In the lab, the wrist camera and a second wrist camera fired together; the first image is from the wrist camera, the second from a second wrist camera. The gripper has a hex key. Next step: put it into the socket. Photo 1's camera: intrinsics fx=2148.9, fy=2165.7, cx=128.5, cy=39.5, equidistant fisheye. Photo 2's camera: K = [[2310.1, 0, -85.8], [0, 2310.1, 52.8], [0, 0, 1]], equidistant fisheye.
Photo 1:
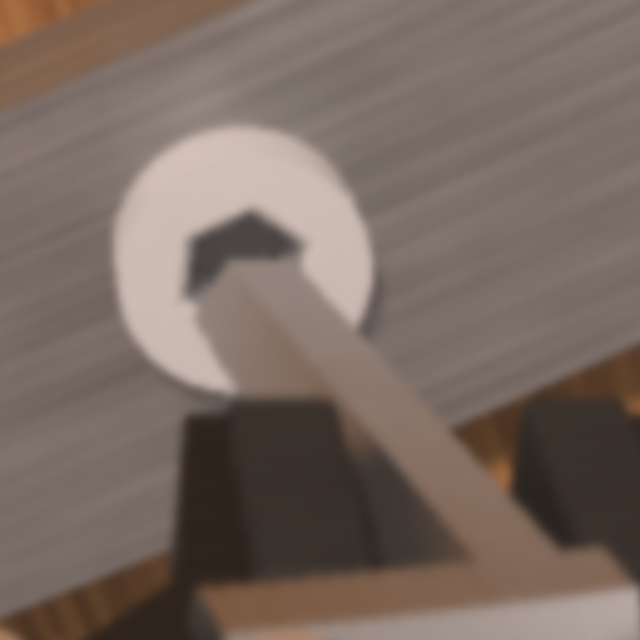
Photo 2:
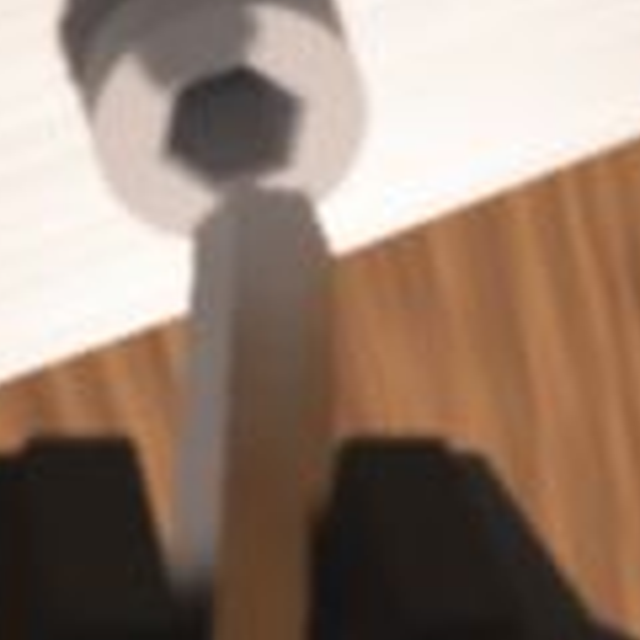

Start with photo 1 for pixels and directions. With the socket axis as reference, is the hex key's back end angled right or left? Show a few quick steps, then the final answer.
Tip at (253, 310)
30 mm back along its center line: (394, 482)
If it were straight, that would be at (307, 509)
The difference has a component of 90.9 px right
At about 16.31 px/mm, that's 90.9 / 16.31 = 5.6 mm
Its back end leans asin(5.6 / 30) = 11° that way, so its tip points left
Answer: right

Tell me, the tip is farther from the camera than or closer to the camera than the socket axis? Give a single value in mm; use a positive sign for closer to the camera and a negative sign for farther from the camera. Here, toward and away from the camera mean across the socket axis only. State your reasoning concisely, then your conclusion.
Photo 1: tip at (253, 310), socket at (245, 276)
Photo 2: tip at (263, 231), socket at (232, 128)
Let g be the gap along the axis, d the offset away from photo 1's camera, and s the offset to the right in photo 1
s ≈ -0.1 mm
In photo 1 it looks 2.6 mm out along the axis: 0.4 g + 0.91 d = 2.6
In photo 2 it looks 7.3 mm out along the axis: 0.55 g - 0.83 d - 0.06 s = 7.3
Solving: g = 10.6 mm, d = -1.8 mm
Answer: 1.8
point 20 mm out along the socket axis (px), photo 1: (276, 388)
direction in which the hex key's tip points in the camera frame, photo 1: [-0.24, -0.24, 0.94]
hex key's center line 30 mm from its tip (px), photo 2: (253, 538)
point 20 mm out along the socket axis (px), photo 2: (281, 291)
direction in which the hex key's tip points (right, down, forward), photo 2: [0.14, -0.53, 0.84]
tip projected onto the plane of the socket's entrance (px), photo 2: (237, 149)
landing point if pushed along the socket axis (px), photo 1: (239, 256)

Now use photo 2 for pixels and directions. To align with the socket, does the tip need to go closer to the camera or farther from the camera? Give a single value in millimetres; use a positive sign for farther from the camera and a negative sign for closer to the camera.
-1.8
